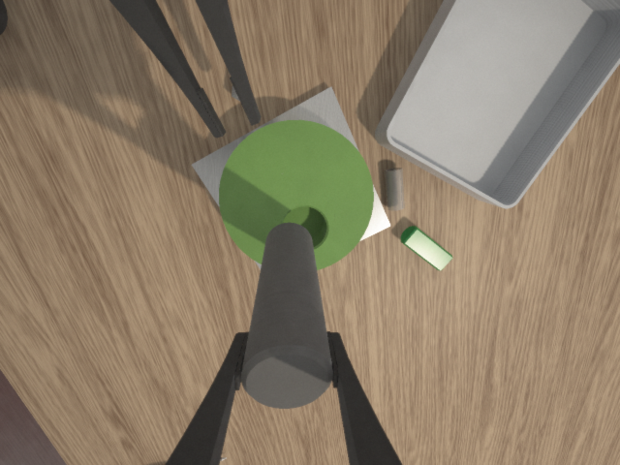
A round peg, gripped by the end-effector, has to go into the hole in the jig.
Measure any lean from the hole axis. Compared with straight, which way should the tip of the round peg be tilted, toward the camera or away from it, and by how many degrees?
Away from the camera, 7°
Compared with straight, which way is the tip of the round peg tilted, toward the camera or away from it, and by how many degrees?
Toward the camera, 7°
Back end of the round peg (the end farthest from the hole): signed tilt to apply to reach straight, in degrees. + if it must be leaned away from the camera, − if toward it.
-7°
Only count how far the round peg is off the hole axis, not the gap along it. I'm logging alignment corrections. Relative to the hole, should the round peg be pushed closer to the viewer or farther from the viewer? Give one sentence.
It should be pushed closer to the viewer.
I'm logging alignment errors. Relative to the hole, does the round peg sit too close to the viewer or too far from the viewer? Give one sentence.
It sits too far from the viewer.
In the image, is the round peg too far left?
Yes
